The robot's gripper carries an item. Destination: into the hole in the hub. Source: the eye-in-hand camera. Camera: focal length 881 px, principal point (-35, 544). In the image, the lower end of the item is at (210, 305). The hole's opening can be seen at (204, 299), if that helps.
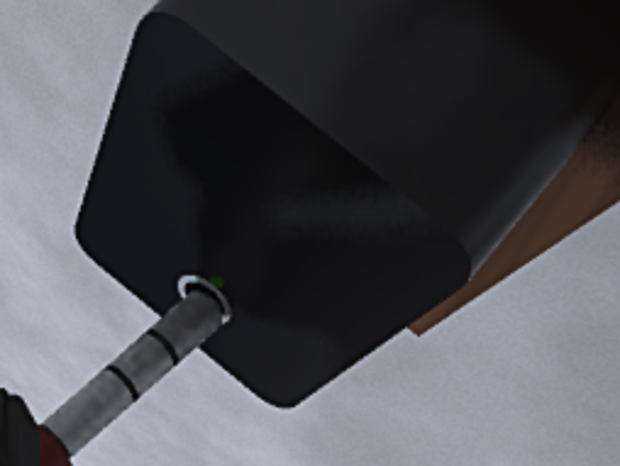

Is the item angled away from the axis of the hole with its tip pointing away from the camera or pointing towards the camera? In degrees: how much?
4 degrees towards
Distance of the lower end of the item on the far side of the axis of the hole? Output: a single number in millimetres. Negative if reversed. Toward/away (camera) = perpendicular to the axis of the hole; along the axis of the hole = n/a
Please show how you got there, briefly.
Tip at (210, 305), hole at (204, 299)
Gap along the axis ≈ 0.5 mm
Pushed straight in, it lands at (212, 302)
Its miss has a component of 2.5 px towards the camera
Scale that way ≈ 3.57 px/mm
Offset = 2.5 / 3.57 = 0.7 mm
So: -0.7
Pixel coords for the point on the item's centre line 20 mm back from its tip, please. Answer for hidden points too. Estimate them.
(104, 398)
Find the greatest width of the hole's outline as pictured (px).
48
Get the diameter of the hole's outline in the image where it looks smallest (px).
24
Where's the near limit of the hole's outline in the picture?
(212, 289)
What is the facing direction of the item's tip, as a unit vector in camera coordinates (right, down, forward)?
[0.75, -0.66, 0.04]
